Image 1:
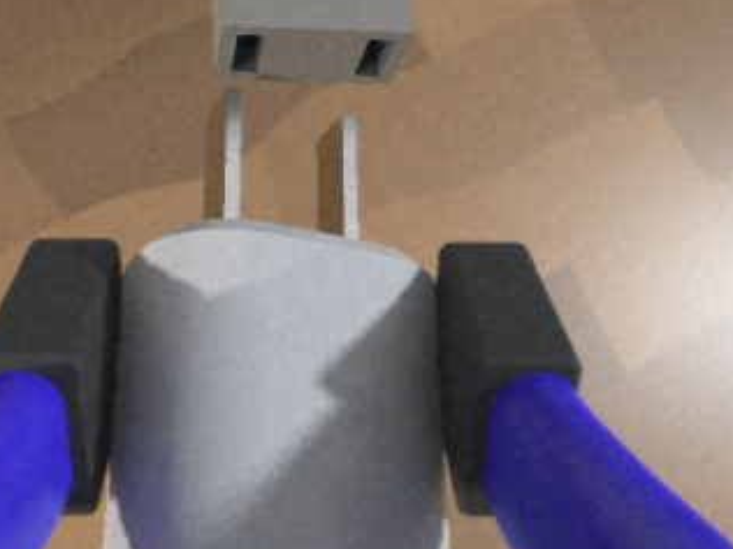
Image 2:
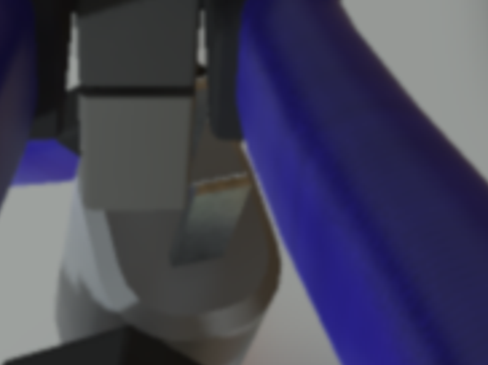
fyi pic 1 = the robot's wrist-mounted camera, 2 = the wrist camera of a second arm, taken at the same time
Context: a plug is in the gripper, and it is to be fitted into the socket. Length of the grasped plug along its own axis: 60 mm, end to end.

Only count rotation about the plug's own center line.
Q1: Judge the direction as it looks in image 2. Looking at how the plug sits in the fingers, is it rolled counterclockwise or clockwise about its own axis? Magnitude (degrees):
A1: 23° counterclockwise
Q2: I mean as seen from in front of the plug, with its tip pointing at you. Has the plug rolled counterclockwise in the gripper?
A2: Yes
